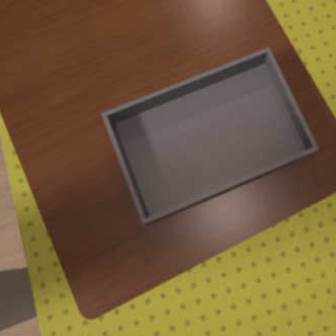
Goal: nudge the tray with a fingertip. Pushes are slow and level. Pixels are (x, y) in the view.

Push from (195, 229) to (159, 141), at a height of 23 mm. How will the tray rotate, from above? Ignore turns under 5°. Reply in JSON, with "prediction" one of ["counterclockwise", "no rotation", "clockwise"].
{"prediction": "clockwise"}
